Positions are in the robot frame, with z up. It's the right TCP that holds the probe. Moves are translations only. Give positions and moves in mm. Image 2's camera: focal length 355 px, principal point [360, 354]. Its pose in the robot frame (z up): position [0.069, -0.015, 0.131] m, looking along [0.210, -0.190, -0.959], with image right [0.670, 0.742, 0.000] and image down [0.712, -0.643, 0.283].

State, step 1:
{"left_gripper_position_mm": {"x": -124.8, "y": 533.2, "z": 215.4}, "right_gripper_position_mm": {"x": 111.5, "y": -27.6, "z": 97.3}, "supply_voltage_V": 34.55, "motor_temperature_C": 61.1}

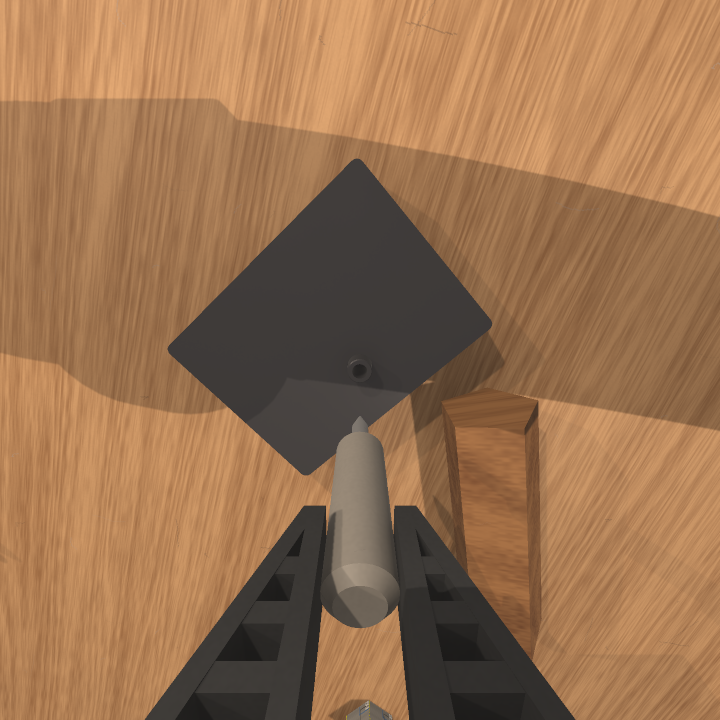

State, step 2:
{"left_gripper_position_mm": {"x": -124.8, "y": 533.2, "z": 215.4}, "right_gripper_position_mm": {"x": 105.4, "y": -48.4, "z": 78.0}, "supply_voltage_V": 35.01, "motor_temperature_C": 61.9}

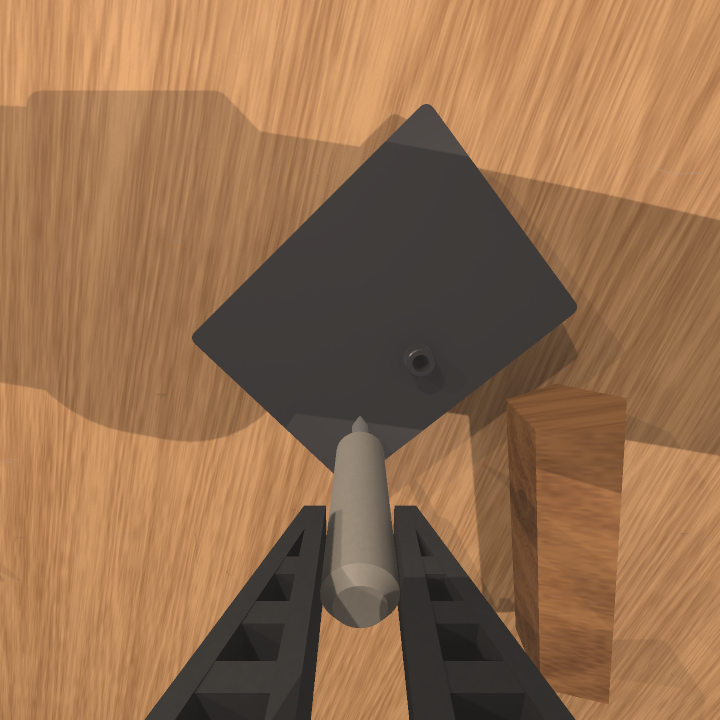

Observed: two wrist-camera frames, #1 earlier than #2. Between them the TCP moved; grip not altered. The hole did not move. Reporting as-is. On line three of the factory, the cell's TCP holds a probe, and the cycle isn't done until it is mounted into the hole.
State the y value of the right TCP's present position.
-48.4
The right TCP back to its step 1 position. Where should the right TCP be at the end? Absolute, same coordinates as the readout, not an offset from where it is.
{"x": 111.5, "y": -27.6, "z": 97.3}
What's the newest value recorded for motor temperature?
61.9 C
